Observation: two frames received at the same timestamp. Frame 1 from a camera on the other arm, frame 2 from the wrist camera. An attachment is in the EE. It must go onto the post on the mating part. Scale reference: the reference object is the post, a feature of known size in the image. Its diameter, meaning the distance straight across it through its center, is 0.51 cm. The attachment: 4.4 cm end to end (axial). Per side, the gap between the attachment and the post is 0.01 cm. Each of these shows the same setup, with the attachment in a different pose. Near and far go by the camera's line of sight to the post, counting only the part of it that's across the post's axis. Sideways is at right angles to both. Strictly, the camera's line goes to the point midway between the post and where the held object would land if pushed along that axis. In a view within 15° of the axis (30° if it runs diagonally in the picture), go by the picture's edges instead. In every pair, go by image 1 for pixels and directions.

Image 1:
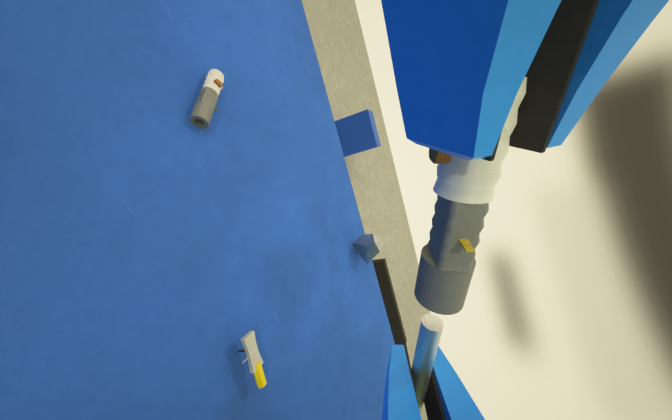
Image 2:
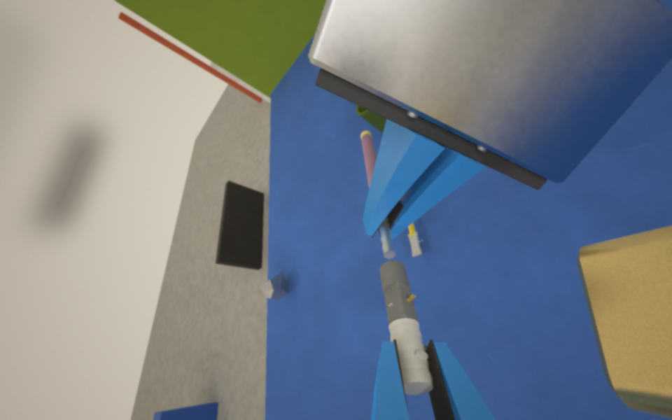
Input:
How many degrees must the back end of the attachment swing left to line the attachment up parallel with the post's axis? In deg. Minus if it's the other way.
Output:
0

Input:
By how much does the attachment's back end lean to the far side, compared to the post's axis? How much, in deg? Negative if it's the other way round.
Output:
0

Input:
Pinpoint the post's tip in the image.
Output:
(432, 322)

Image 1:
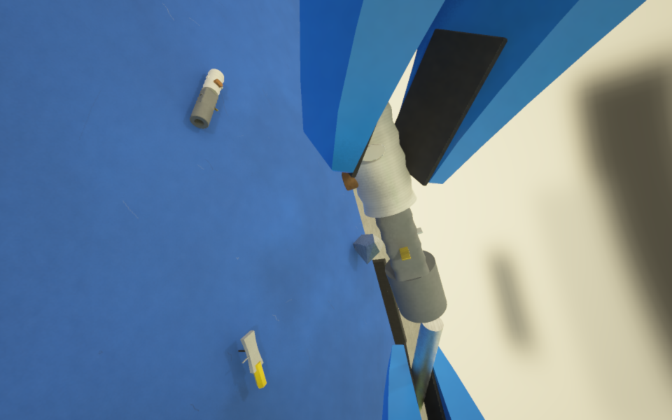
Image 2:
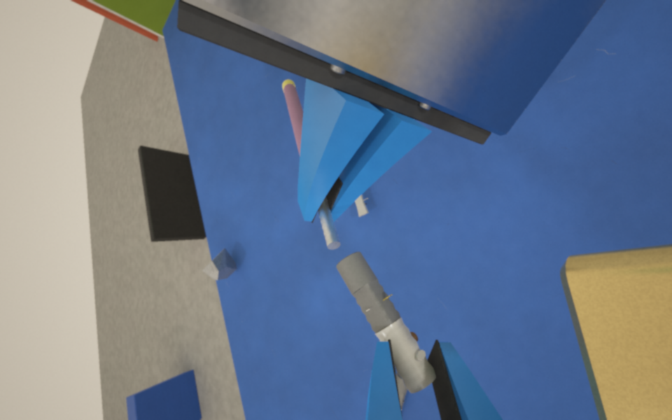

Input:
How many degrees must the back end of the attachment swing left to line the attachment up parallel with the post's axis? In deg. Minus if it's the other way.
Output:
-21

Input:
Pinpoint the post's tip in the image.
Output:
(432, 322)

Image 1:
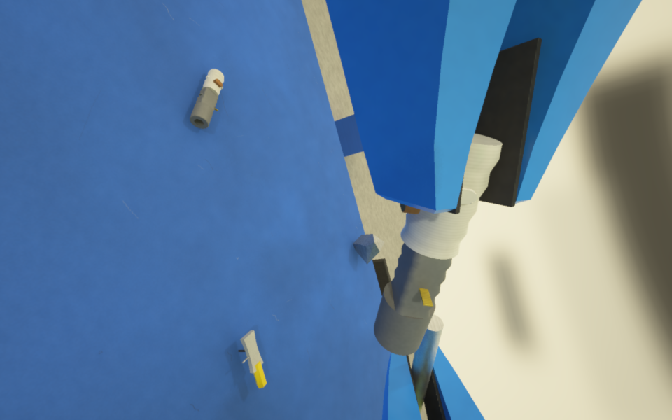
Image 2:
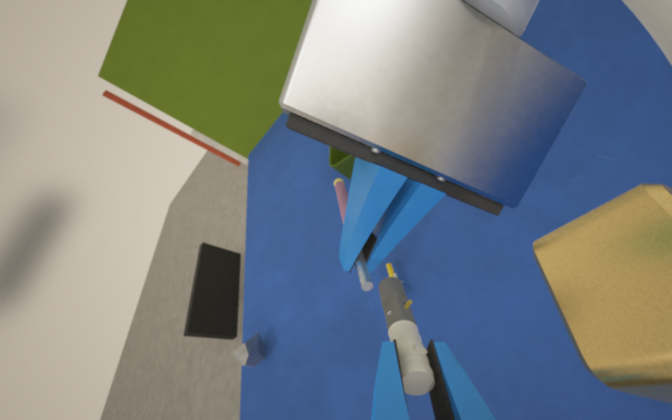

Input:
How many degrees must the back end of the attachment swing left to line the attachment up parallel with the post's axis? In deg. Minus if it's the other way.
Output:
7

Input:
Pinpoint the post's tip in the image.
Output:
(432, 322)

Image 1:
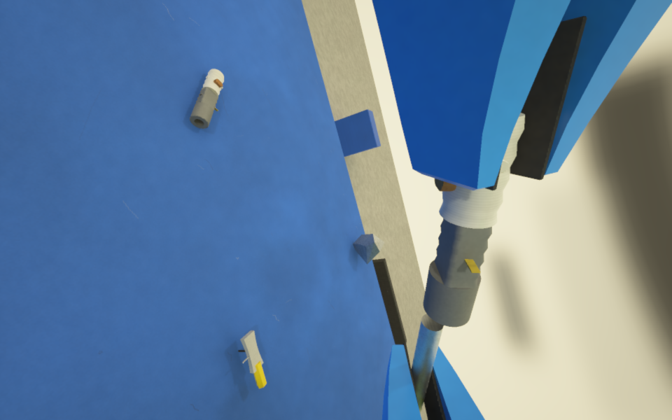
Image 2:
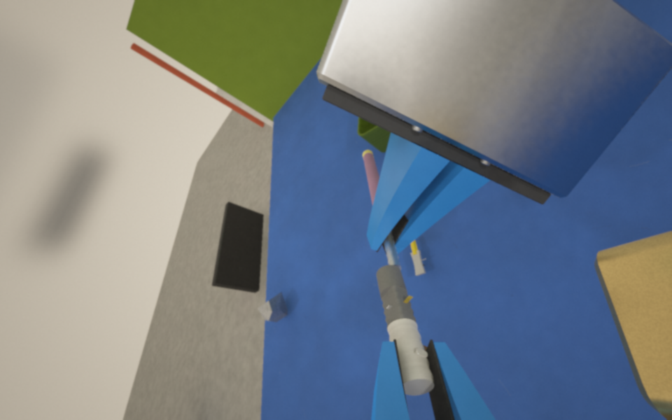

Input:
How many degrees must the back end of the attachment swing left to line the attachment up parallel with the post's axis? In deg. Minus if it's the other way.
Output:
-1

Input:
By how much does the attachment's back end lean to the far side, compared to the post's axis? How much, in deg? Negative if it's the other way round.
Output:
-1

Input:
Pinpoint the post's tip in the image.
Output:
(432, 322)

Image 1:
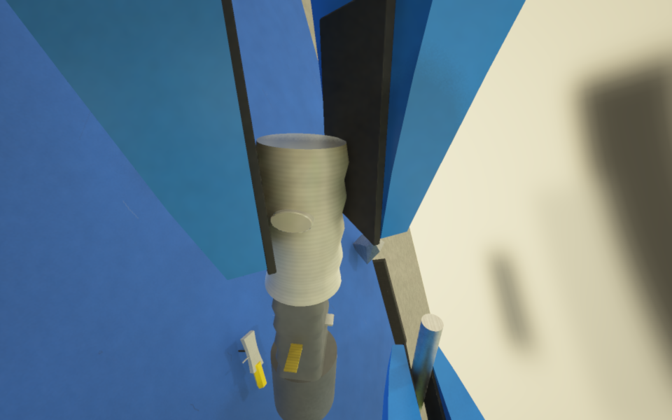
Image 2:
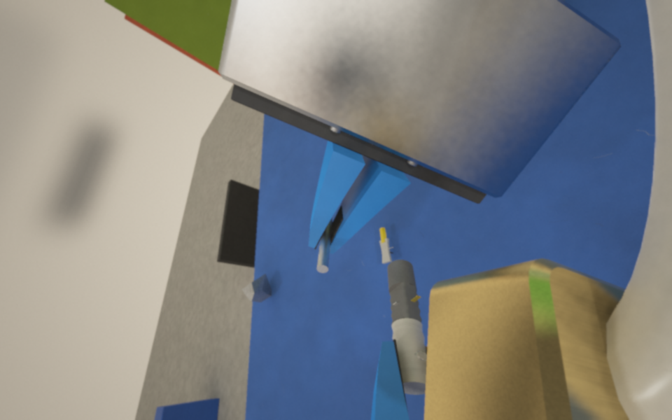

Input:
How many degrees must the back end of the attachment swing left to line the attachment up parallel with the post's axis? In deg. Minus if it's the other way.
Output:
2

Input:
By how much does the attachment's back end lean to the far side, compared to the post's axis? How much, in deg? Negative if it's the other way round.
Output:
3

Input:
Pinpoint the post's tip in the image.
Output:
(432, 322)
